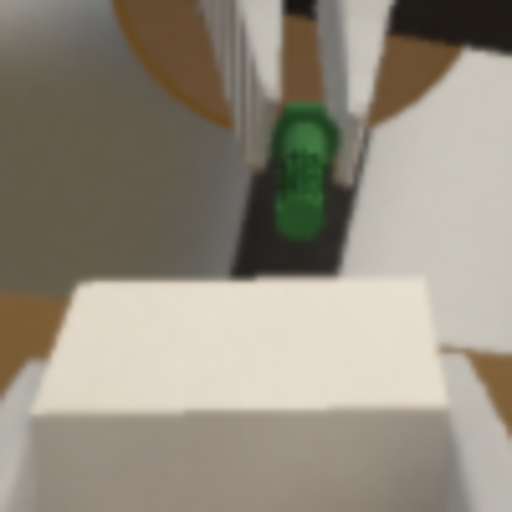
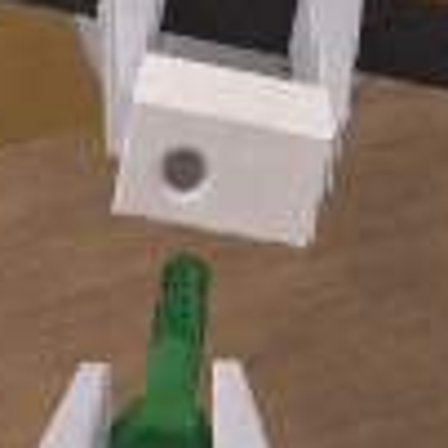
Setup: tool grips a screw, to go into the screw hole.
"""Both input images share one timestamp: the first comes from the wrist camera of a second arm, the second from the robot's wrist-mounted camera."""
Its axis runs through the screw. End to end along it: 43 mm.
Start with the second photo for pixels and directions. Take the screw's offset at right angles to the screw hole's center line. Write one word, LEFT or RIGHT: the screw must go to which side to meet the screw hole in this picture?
LEFT
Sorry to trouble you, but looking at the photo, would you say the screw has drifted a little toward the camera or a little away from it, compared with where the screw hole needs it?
toward
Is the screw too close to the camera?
Yes.
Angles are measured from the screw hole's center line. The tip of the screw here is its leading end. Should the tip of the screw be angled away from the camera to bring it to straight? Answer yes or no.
yes
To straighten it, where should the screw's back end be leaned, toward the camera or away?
It should be leaned toward the camera.
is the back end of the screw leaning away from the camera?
yes
